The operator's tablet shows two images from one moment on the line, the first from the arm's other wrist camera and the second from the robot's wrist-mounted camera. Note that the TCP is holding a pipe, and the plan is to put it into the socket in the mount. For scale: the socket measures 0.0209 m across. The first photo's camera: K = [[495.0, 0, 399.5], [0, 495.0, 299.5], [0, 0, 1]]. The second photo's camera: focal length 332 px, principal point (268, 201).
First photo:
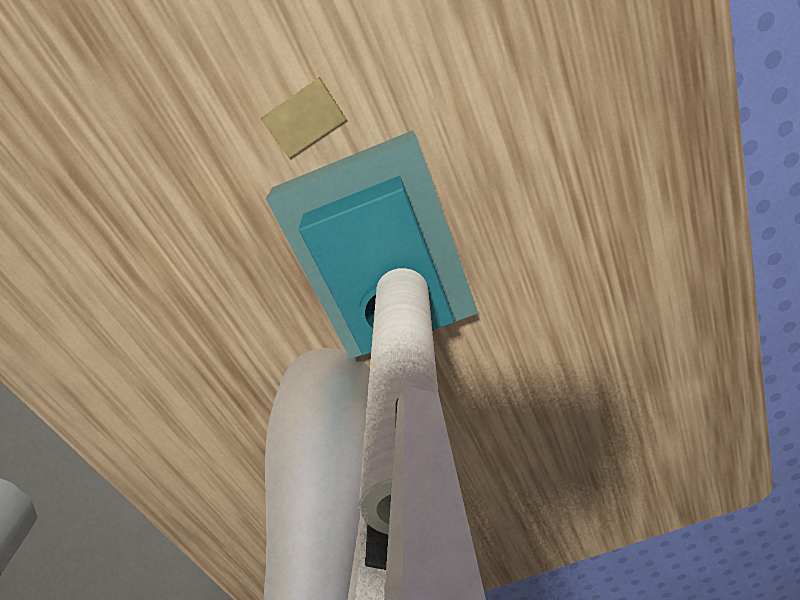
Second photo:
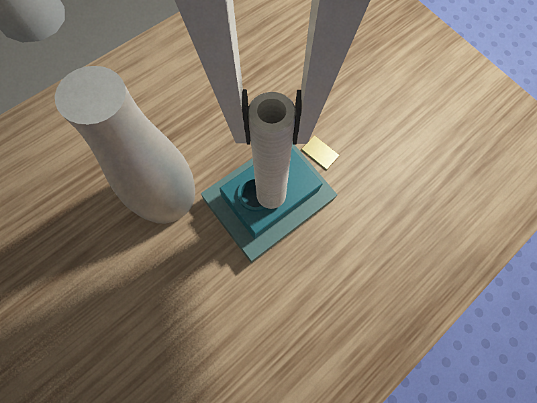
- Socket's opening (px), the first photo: (390, 312)
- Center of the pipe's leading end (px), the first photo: (402, 291)
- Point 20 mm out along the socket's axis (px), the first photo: (393, 339)
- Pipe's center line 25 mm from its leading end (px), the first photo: (402, 326)
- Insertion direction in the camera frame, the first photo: [-0.07, -0.47, 0.88]
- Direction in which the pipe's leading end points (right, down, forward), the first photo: [0.00, -0.52, 0.86]
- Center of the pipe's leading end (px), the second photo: (271, 194)
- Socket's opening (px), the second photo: (255, 192)
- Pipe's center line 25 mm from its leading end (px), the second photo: (271, 180)
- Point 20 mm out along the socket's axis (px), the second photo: (256, 183)
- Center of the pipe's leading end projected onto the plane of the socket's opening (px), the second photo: (271, 195)
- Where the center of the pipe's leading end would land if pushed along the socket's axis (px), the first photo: (402, 290)

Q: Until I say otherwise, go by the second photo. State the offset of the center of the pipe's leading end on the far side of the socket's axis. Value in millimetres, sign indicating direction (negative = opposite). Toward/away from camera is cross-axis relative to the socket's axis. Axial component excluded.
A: 0.0

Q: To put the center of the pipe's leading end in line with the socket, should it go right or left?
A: Left

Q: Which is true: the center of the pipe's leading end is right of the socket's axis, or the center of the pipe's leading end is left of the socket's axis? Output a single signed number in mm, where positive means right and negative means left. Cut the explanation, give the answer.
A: 11.1

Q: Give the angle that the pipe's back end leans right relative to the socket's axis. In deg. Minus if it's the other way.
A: -4.3

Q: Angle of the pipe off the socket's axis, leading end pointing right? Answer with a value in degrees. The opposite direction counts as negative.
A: 4.3

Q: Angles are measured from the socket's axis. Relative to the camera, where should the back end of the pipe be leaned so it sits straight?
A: Toward the camera

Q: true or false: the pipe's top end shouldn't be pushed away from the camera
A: true

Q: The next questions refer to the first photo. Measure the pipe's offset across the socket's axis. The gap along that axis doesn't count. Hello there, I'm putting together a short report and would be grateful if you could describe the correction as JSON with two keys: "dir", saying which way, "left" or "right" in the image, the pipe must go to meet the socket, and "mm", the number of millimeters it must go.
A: {"dir": "left", "mm": 5.8}

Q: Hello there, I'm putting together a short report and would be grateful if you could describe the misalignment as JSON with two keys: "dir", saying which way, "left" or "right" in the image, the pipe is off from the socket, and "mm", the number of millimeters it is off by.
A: {"dir": "right", "mm": 5.8}
